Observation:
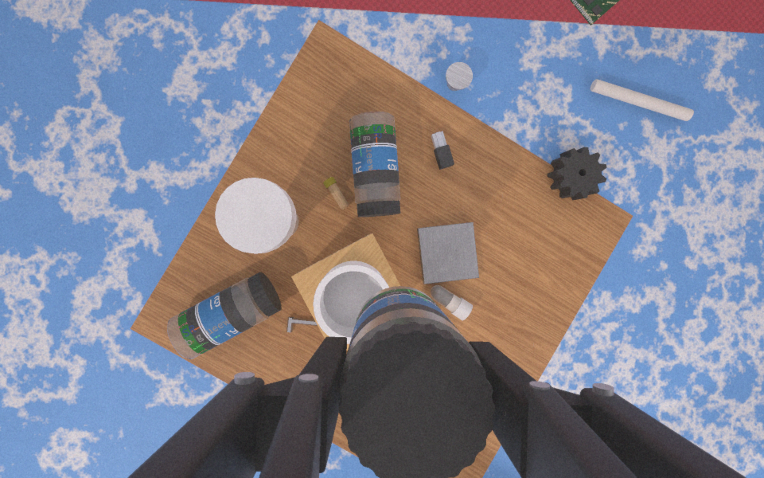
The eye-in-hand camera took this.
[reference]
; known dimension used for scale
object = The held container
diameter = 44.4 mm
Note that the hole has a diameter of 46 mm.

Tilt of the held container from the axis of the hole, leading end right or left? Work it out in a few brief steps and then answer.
Leading end at (399, 330)
50 mm back along its center line: (406, 359)
If it were straight, that would be at (413, 359)
The difference has a component of 7.2 px left
At about 2.64 px/mm, that's 7.2 / 2.64 = 2.7 mm
Its tail end leans asin(2.7 / 50) = 3° that way, so its leading end points right
Answer: right

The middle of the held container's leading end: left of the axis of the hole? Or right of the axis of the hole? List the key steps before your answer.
Leading end at (399, 330), hole at (353, 304)
Gap along the axis ≈ 84.9 mm
Pushed straight in, it lands at (387, 303)
Its miss has a component of 34.2 px right
Scale that way ≈ 1.44 px/mm
Offset = 34.2 / 1.44 = 23.8 mm
Answer: right

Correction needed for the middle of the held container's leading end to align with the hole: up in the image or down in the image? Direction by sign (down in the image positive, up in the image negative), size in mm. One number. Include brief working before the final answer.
Leading end at (399, 330), hole at (353, 304)
Gap along the axis ≈ 84.9 mm
Pushed straight in, it lands at (387, 303)
Its miss has a component of 0.3 px up in the image
Scale that way ≈ 1.44 px/mm
Offset = 0.3 / 1.44 = 0.2 mm
Answer: 0.2

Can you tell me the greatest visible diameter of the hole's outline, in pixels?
67 px

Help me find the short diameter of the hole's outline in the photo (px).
65 px

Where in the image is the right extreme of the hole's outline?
(386, 304)

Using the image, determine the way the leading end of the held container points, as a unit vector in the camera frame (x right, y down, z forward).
[-0.01, 0.00, 1.00]

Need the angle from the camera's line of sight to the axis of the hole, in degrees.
9°

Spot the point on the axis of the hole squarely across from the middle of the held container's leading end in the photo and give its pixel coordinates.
(351, 331)
